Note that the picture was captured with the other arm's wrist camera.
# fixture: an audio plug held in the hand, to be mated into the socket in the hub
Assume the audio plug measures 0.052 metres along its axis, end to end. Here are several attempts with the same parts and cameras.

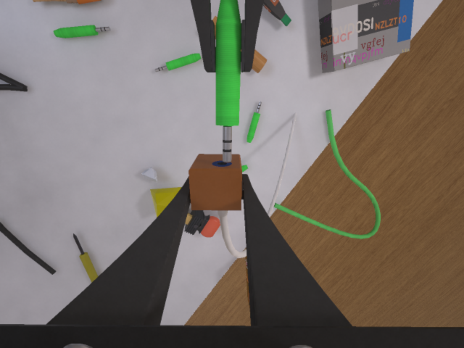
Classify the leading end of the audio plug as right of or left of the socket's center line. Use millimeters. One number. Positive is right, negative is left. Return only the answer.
+2.0
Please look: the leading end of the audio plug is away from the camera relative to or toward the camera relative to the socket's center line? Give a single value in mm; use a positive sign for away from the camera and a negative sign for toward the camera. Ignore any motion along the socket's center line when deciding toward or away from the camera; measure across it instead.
-3.3
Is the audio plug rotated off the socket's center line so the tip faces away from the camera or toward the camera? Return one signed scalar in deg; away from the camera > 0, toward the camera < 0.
-4
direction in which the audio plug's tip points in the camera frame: [-0.02, 0.96, 0.29]

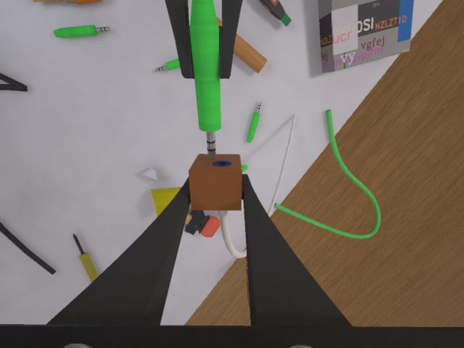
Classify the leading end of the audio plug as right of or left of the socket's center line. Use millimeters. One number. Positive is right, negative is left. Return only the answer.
-4.1
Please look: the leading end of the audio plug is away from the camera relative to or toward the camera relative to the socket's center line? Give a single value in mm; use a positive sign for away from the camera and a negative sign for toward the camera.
+4.9
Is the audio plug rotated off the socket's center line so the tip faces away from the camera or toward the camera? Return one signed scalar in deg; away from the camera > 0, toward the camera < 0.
+16
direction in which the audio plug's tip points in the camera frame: [-0.01, 0.81, 0.59]

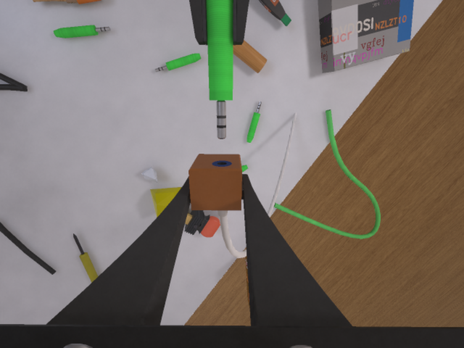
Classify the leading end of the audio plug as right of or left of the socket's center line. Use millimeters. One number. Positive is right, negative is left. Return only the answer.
0.0
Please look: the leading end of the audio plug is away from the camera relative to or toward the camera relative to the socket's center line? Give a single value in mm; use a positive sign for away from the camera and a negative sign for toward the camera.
0.0
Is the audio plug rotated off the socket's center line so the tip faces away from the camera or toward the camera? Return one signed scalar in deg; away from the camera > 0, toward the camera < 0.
0
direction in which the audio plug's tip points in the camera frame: [0.00, 0.94, 0.35]

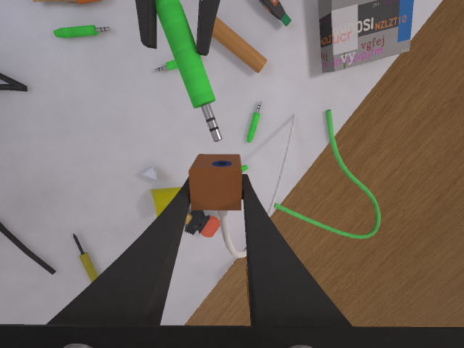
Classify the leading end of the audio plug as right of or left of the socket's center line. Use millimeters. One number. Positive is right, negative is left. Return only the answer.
-1.2
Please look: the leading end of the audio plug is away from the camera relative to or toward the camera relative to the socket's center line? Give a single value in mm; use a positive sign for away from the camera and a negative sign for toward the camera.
-3.1
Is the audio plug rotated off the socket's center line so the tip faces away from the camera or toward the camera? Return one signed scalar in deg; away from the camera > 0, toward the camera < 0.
-8
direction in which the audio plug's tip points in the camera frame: [0.34, 0.91, 0.22]

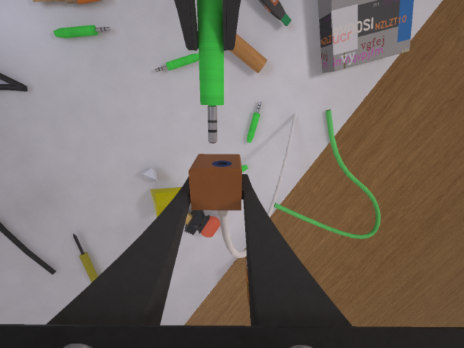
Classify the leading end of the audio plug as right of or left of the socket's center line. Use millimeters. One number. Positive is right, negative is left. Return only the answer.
-3.5
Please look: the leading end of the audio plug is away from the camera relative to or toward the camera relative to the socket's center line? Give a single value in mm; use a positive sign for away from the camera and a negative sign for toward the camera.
0.0
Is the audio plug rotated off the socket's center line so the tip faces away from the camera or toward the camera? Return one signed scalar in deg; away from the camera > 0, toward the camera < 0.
0
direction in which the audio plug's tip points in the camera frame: [-0.02, 0.94, 0.35]

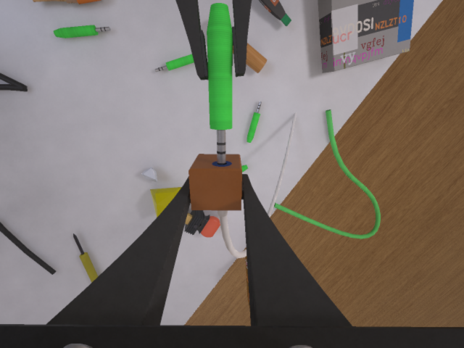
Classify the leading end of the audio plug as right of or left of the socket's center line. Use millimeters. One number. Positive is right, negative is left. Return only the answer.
-0.2
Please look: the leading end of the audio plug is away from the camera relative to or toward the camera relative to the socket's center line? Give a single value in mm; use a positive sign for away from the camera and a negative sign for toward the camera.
0.0
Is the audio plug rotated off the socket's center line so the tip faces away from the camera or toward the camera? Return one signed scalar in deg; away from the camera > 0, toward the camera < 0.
0
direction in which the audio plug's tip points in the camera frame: [0.00, 0.94, 0.35]

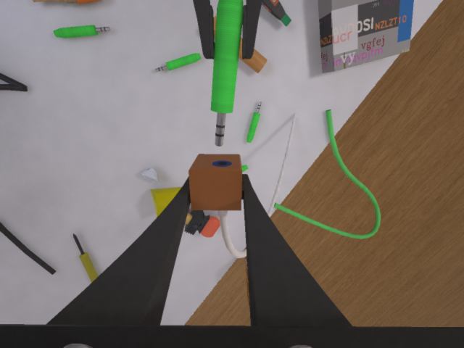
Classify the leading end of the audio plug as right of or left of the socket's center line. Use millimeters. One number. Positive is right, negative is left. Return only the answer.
-1.2
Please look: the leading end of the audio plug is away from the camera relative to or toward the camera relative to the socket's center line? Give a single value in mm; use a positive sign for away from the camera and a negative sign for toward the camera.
+4.6
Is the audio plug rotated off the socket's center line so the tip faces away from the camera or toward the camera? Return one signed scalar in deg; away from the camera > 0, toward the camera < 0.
+7
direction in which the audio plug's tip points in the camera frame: [-0.11, 0.89, 0.45]

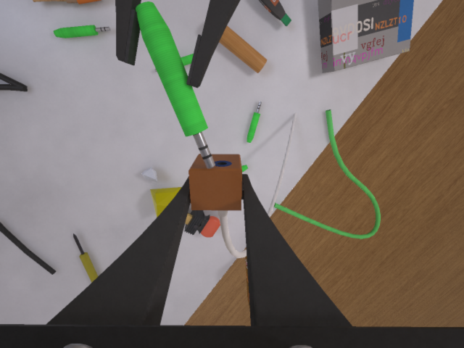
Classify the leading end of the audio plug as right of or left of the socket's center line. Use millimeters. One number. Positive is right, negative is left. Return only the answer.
-4.1
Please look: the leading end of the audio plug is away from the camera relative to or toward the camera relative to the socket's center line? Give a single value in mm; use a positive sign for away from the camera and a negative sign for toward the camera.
-6.3
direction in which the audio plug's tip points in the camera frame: [0.33, 0.88, 0.34]
